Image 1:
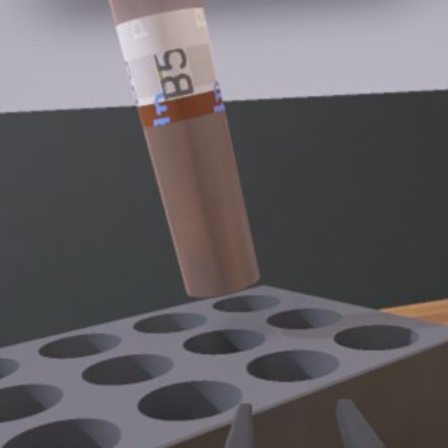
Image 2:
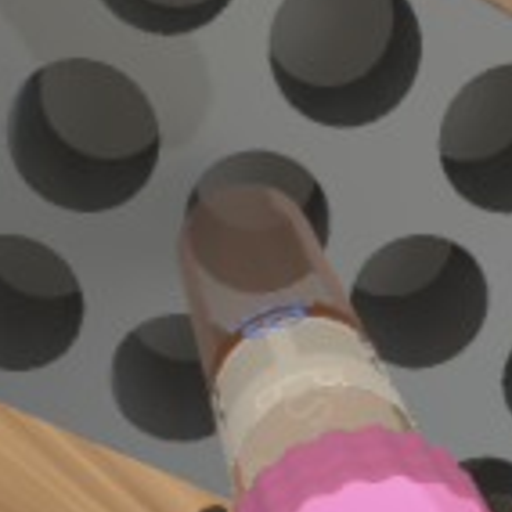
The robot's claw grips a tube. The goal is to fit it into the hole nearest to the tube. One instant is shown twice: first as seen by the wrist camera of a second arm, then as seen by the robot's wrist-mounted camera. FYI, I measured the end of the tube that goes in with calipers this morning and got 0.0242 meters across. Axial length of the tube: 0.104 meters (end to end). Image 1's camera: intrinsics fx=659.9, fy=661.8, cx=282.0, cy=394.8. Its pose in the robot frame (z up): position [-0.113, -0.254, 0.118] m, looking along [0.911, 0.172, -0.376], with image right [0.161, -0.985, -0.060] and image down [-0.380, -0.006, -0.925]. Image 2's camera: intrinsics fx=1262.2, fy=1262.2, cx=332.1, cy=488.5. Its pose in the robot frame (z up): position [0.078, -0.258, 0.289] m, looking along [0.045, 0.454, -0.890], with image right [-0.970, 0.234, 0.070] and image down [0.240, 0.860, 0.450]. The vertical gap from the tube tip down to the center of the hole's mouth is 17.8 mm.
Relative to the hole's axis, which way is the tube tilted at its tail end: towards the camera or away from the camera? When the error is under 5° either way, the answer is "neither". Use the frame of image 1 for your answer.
neither
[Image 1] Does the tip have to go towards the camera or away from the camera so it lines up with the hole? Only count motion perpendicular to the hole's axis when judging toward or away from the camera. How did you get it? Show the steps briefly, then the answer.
Image 1: tip at [224, 286], hole at [224, 341]
Image 2: tip at [244, 248], hole at [257, 223]
Let g be the gap along the axis, d the offset away from image 1's camera, and s the offset to the right in image 1
s ≈ 1.6 mm
In image 1 it looks 17.7 mm out along the axis: 0.96 g + 0.29 d = 17.7
In image 2 it looks -2.7 mm across the axis (right is positive): -0.89 d - 0.45 s = -2.7
Solving: g = 17.8 mm, d = 2.2 mm
Answer: Towards
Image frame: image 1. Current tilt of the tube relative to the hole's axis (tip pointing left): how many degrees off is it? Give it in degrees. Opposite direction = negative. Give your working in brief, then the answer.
Tip at [224, 286]
50 mm back along its center line: [185, 123]
If it were straight, that would be at [208, 119]
The difference has a component of 23.4 px left
At about 3.41 px/mm, that's 23.4 / 3.41 = 6.9 mm
Its tail end leans asin(6.9 / 50) = 8° that way, so its tip points right
Answer: -8
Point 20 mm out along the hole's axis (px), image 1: [218, 281]
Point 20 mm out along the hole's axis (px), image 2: [259, 253]
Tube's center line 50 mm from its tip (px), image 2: [291, 374]
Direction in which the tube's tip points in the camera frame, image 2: [-0.19, -0.52, 0.83]
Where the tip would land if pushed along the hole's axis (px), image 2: [243, 222]
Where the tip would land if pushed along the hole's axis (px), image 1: [229, 339]
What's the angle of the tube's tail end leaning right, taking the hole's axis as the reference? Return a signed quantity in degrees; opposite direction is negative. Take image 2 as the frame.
7
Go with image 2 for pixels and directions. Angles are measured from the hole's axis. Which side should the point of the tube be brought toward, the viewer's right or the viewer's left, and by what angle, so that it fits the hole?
The viewer's right, 7°
